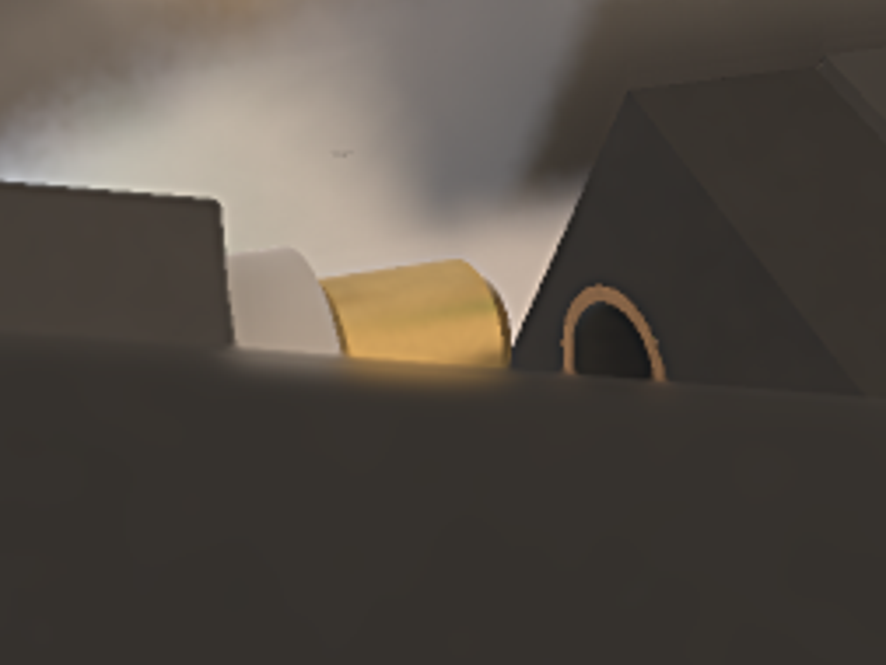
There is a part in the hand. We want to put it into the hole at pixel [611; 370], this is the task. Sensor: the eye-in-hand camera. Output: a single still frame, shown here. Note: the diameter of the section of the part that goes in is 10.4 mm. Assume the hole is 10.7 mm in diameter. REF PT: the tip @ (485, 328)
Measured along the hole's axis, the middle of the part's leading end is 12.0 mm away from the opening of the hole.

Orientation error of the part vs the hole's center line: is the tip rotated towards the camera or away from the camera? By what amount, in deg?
0 deg
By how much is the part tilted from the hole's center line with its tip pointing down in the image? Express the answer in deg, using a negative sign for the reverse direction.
0
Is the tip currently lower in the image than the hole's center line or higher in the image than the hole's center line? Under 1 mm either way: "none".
Higher
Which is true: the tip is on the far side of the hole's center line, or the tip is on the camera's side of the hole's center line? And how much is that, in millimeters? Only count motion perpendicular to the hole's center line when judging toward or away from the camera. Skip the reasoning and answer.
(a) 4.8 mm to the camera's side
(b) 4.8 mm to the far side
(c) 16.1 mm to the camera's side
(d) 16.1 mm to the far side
a
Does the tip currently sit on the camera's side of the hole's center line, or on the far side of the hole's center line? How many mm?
4.8 mm to the camera's side
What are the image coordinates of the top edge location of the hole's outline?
(596, 301)
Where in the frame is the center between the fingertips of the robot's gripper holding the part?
(64, 335)
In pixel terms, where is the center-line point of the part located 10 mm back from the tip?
(353, 349)
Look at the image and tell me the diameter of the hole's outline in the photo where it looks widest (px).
142
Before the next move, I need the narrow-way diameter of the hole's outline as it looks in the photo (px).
78
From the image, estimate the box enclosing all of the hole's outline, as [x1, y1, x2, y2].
[571, 301, 655, 440]
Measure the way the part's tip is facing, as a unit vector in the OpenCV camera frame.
[0.96, -0.13, 0.23]
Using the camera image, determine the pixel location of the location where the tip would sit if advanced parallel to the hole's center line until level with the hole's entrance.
(633, 302)
